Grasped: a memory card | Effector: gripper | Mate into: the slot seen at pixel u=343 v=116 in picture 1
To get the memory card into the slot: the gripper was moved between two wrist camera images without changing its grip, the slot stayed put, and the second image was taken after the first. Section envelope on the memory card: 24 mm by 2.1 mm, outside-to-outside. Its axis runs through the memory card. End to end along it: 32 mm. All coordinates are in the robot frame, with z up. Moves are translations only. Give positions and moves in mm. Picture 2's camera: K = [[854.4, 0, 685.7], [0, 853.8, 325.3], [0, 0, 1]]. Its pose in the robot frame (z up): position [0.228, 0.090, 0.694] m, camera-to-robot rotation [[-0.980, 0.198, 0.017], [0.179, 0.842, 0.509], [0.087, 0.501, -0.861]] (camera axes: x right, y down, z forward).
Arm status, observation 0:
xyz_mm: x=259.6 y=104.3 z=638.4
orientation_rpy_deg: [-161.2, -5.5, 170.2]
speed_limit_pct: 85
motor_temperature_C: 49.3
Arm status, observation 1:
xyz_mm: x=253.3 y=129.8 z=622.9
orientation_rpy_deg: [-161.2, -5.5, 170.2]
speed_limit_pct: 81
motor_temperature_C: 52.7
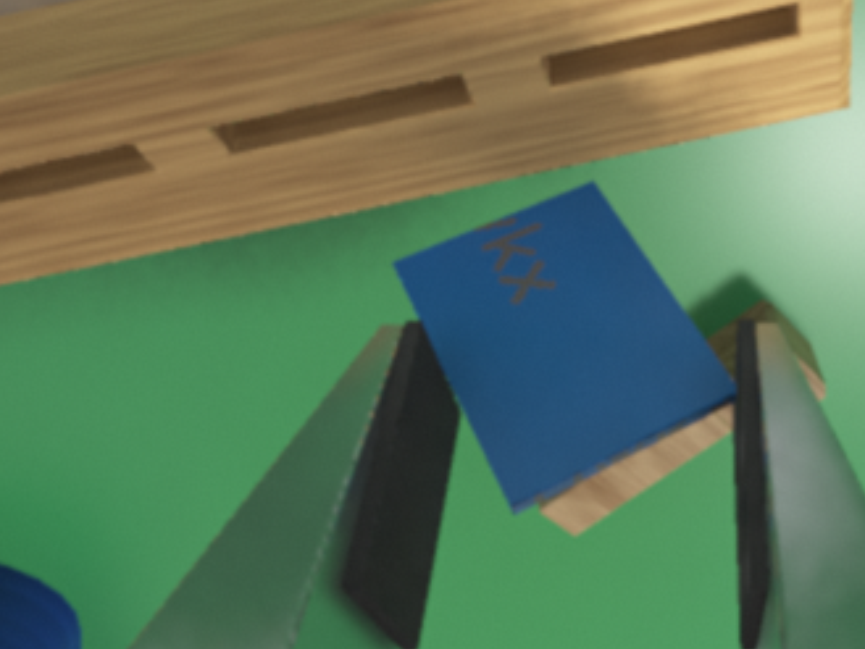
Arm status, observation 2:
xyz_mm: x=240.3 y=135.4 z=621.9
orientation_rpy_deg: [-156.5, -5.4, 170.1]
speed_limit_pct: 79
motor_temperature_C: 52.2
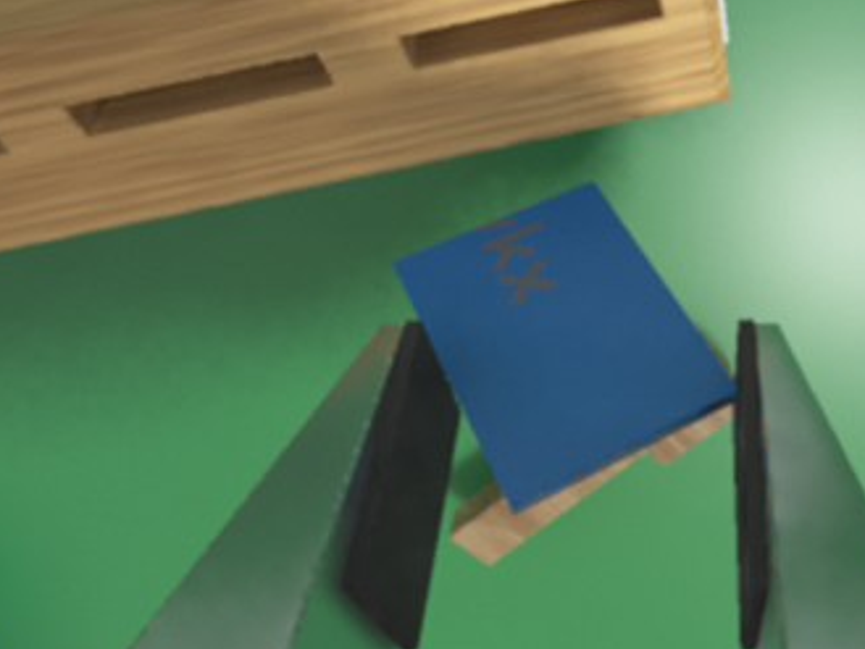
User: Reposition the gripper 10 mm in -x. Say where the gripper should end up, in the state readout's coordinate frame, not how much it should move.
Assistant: x=230.3 y=135.4 z=621.9

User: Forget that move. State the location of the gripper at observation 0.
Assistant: x=259.6 y=104.3 z=638.4

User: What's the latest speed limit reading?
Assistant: 79%
